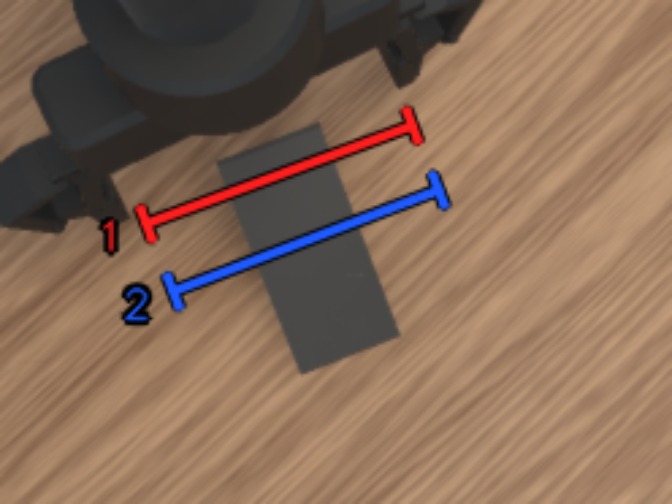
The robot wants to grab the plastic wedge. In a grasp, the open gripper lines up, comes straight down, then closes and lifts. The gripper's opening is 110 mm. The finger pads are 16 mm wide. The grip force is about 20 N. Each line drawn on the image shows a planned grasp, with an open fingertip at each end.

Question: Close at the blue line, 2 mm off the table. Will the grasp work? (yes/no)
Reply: yes
